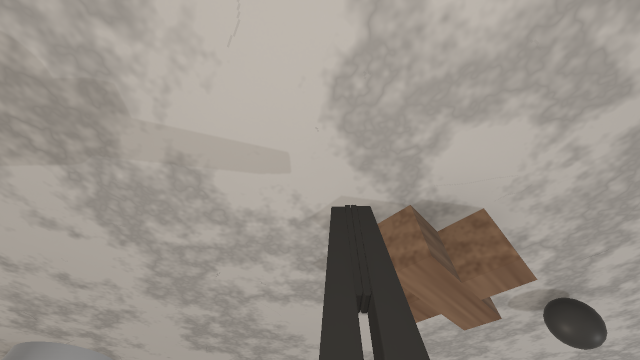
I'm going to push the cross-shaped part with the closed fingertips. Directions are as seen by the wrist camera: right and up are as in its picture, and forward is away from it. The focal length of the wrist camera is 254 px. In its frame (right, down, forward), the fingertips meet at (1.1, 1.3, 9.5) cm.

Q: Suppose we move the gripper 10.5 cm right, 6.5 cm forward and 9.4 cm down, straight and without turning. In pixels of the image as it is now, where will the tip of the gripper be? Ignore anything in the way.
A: (504, 350)

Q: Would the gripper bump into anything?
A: Yes
